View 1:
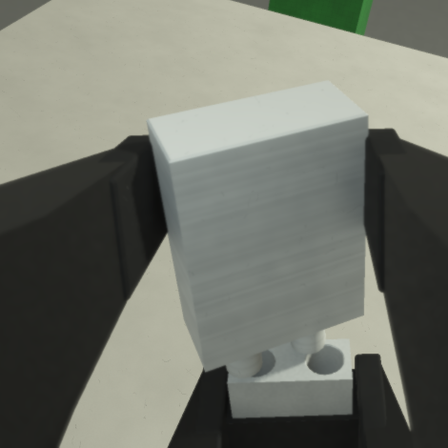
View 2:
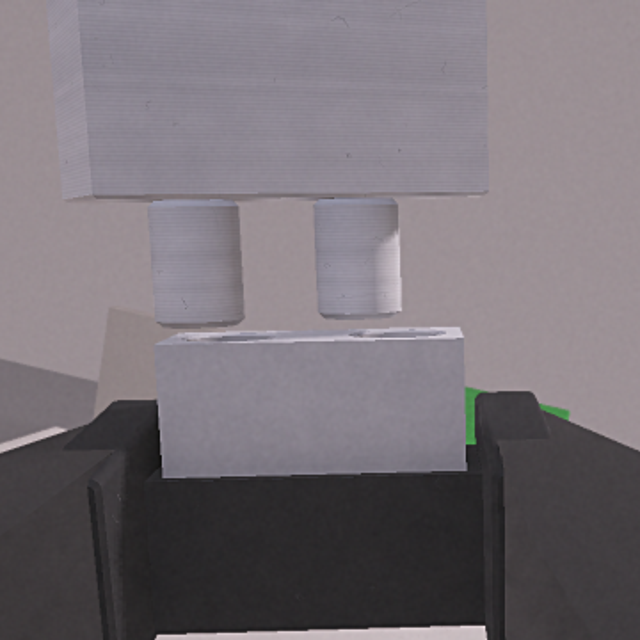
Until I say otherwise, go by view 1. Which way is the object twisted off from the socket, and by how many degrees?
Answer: Counterclockwise, 24°
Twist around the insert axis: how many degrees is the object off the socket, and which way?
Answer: 24°, counterclockwise
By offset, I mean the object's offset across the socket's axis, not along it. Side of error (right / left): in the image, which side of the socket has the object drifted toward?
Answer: Left
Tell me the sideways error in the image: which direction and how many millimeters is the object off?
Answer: Left, 3.1 mm
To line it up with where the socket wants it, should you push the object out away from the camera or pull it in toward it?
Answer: Pull in
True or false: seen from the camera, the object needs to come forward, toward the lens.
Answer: True
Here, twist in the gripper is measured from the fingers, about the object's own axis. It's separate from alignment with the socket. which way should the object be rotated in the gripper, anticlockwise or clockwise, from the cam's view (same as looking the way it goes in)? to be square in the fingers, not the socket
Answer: clockwise
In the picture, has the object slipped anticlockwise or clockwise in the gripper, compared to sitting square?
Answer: anticlockwise
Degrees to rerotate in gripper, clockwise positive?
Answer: +24°
